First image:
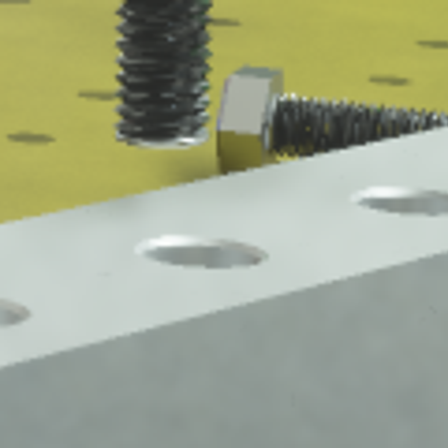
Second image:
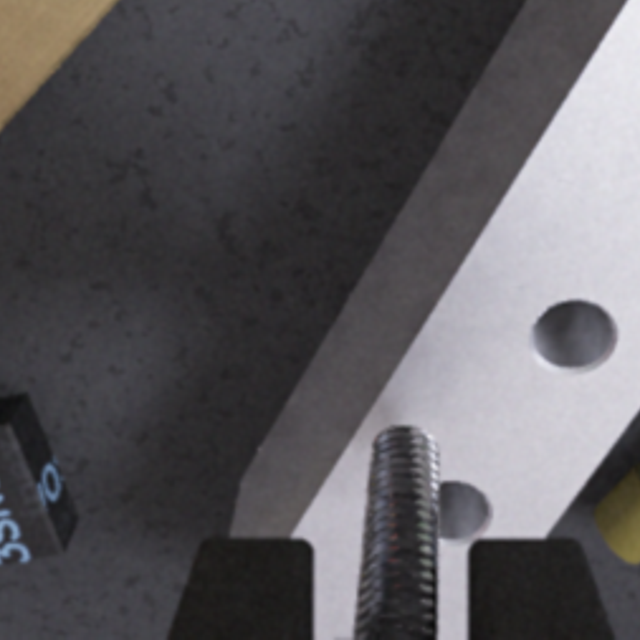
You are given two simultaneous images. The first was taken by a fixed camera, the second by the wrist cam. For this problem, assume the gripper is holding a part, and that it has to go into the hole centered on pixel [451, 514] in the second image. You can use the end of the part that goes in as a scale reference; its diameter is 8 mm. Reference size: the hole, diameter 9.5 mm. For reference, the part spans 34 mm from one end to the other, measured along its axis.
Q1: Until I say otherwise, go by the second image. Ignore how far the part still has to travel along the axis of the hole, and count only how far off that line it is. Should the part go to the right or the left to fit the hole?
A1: It should go to the right.
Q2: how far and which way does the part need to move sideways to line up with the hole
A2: 5.1 mm right
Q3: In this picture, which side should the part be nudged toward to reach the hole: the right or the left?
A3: It should be nudged toward the right.
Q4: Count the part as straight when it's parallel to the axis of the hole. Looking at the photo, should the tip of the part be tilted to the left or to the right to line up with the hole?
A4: To the left.
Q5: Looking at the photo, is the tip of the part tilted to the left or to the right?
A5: To the right.
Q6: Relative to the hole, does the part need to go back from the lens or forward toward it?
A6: Back from the lens, 15.3 mm.
